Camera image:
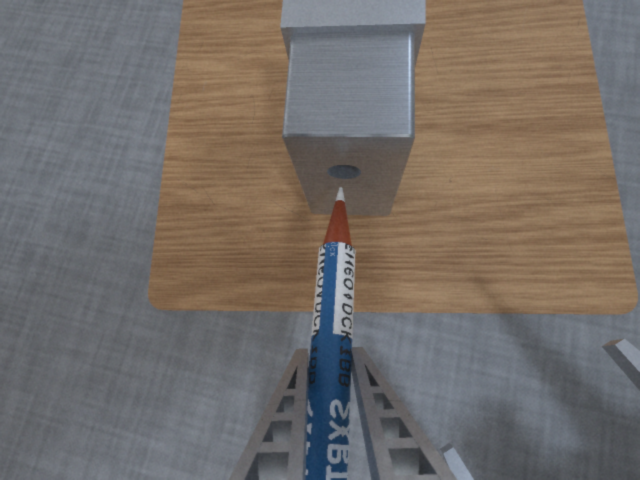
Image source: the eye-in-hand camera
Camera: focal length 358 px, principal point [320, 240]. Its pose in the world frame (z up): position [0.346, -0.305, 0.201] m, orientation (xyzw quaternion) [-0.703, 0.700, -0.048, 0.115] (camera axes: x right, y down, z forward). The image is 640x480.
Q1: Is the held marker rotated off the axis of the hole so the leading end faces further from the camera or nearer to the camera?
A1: Further
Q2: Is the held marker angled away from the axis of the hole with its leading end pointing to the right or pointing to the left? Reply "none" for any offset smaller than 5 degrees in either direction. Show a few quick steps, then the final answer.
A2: Leading end at [340, 188]
50 mm back along its center line: [333, 312]
If it were straight, that would be at [334, 318]
The difference has a component of 1.6 px to the left
At about 2.9 px/mm, that's 1.6 / 2.9 = 0.6 mm
Its rear end leans asin(0.6 / 50) = 1° that way, so its leading end points to the right
Answer: none
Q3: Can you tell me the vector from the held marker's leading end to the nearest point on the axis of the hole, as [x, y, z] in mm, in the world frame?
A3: [0.0, -1.0, -0.6]
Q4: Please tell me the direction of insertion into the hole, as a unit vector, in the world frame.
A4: [1.00, -0.04, 0.00]
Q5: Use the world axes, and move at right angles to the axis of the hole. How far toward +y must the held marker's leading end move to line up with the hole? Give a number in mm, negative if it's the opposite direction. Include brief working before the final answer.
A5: Move to the right ≈ 1.0 mm, along [-0.04, -1.00, -0.05]
Move further from the camera ≈ 0.5 mm, along [0.00, 0.05, -1.00]
y: 1.0 × -1.0 + 0.5 × 0.05 = -1.0 mm
Answer: -1.0
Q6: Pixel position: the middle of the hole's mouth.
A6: [344, 172]
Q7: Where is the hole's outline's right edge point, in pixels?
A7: [361, 172]
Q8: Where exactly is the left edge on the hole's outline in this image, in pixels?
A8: [327, 171]
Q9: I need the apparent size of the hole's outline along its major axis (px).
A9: 34
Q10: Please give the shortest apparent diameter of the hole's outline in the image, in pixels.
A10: 14
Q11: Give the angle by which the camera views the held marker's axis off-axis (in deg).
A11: 54
